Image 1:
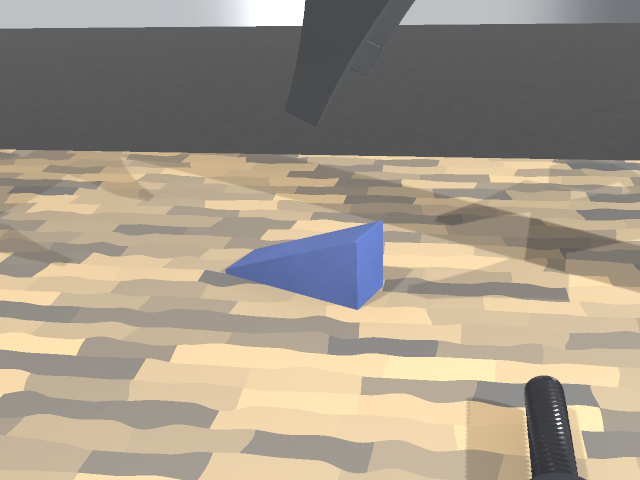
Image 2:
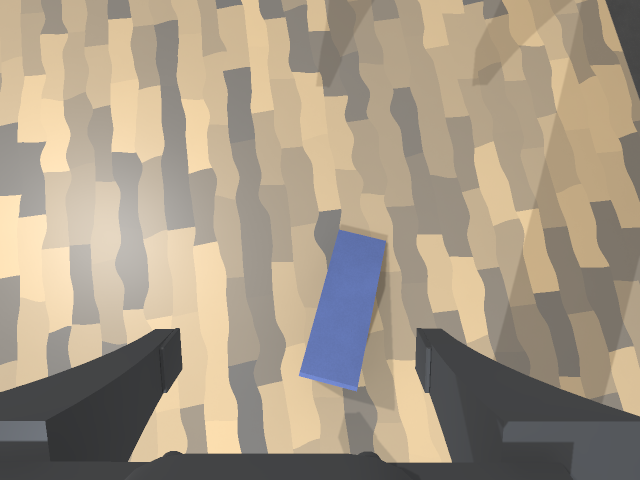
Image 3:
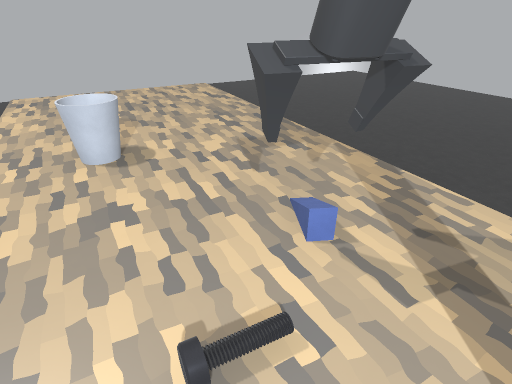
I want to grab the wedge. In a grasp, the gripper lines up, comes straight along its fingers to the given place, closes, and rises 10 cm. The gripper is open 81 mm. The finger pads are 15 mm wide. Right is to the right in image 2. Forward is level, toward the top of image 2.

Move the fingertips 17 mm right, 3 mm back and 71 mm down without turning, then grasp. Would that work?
No
